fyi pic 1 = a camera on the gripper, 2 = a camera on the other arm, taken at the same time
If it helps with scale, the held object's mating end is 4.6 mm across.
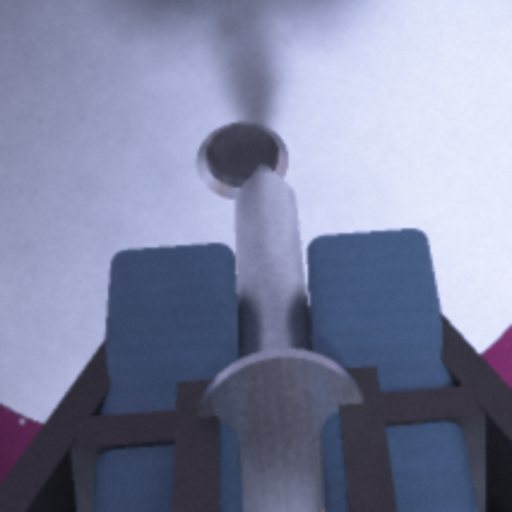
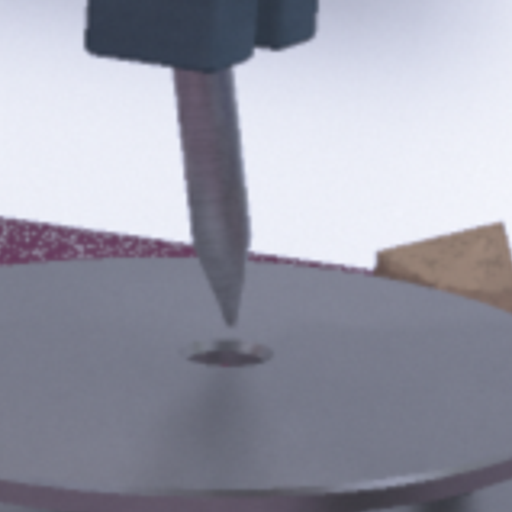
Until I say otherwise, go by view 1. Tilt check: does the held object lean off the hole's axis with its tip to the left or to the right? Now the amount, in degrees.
0°
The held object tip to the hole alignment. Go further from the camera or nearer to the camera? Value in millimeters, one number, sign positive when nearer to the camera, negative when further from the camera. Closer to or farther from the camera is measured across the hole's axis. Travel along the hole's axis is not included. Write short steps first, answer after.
View 1: tip at (262, 168), hole at (242, 161)
View 2: tip at (232, 326), hole at (226, 352)
Let g be the gap along the axis, d the offset away from view 1's camera, and s the offset to the right in view 1
s ≈ 1.5 mm
In view 1 it looks 0.6 mm out along the axis: 0.54 g + 0.84 d - 0.01 s = 0.6
In view 2 it looks 2.0 mm out along the axis: 0.96 g - 0.11 d + 0.26 s = 2.0
Solving: g = 1.6 mm, d = -0.3 mm
Answer: -0.3
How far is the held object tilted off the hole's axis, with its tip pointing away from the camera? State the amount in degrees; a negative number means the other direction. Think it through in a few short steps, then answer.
If it were straight, the held object would be seen about 33° from end-on
It's seen about 22° from end-on
Its rear end leans 33 - 22 = 11° nearer to the camera, so its tip points further from the camera
Answer: +11
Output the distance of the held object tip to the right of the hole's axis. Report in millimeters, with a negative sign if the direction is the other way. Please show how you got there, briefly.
Tip at (262, 168), hole at (242, 161)
Gap along the axis ≈ 1.7 mm
Pushed straight in, it lands at (262, 156)
Its miss has a component of 19.7 px to the right
Scale that way ≈ 12.79 px/mm
Offset = 19.7 / 12.79 = 1.5 mm
Answer: +1.5
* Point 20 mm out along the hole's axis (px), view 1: (247, 322)
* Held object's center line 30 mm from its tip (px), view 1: (276, 356)
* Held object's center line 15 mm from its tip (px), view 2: (210, 136)
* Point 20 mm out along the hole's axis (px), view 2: (242, 99)
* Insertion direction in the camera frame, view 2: [-0.10, 0.98, 0.17]
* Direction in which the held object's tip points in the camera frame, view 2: [0.08, 0.99, 0.13]
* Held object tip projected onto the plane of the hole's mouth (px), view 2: (230, 347)
